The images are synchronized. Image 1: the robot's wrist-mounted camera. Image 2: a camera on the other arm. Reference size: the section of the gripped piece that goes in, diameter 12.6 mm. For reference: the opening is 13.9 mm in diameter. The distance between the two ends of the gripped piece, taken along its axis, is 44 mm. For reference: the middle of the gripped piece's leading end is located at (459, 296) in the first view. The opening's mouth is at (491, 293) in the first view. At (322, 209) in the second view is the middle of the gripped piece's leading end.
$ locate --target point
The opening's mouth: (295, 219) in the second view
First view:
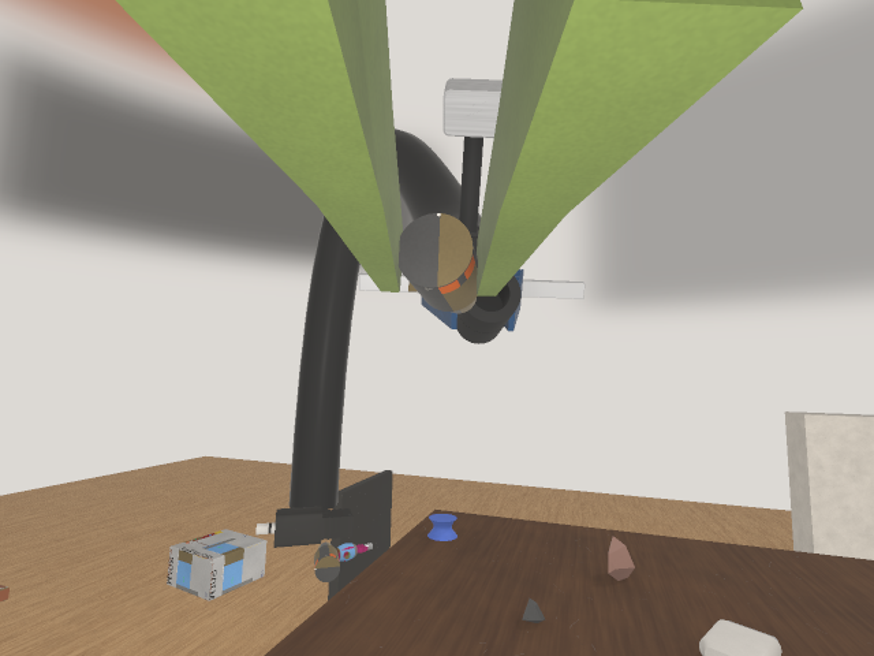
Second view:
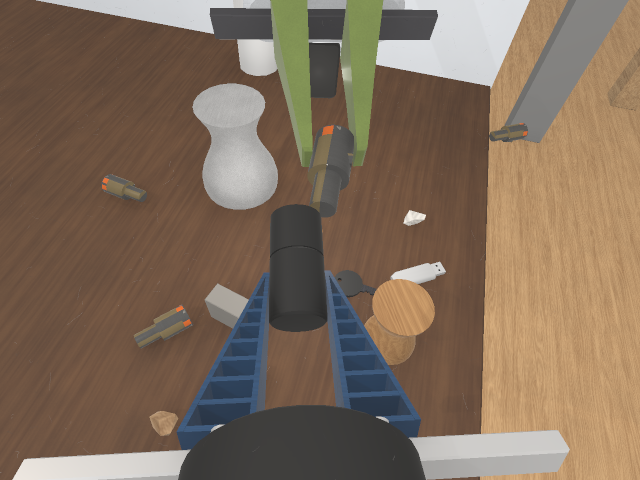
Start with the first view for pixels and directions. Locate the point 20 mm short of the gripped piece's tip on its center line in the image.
(449, 278)
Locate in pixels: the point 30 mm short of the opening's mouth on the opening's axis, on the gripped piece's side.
(503, 265)
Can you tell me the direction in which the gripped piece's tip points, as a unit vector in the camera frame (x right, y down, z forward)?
[0.18, 0.21, 0.96]
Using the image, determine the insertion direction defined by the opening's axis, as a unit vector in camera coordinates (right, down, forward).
[-0.02, 0.21, 0.98]
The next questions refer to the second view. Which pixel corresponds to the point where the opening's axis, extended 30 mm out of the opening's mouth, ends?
(294, 165)
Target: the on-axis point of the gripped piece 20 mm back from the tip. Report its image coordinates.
(328, 175)
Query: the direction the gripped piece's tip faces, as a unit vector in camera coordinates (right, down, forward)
[-0.15, 0.84, -0.51]
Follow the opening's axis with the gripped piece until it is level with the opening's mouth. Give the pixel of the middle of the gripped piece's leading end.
(323, 223)
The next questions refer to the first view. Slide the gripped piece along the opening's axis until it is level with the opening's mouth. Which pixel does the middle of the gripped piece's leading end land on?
(457, 301)
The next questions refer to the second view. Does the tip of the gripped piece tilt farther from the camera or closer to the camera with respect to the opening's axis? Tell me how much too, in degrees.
1° closer
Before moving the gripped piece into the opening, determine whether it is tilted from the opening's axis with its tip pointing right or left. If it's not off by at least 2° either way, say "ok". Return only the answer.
left
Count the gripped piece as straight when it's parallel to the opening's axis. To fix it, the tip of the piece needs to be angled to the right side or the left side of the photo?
It needs to be angled to the right side.
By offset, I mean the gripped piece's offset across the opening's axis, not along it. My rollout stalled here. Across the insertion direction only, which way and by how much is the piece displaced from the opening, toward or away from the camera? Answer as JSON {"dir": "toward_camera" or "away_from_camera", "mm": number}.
{"dir": "away_from_camera", "mm": 4.1}
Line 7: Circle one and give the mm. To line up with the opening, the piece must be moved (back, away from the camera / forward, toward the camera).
Forward, toward the camera, 4.1 mm
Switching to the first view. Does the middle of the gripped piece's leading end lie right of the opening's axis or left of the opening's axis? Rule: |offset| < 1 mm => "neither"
left
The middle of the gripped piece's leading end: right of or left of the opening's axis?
left
